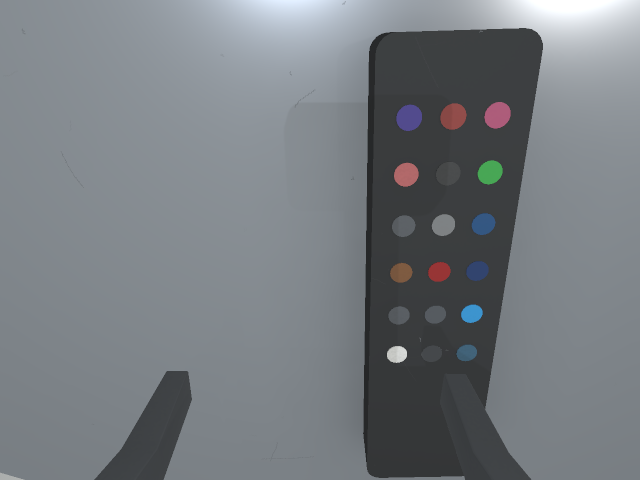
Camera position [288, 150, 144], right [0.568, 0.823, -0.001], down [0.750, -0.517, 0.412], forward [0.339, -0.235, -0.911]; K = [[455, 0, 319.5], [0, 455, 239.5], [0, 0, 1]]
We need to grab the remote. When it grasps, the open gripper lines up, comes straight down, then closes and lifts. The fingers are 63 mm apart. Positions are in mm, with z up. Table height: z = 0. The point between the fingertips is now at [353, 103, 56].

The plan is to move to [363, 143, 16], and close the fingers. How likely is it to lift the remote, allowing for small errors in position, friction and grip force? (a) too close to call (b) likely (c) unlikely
a

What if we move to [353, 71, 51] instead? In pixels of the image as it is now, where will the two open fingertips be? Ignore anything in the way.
[107, 423] and [335, 425]

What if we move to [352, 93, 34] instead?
[180, 343] and [391, 346]

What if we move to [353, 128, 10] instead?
[283, 255] and [475, 257]

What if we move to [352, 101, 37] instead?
[198, 338] and [416, 340]
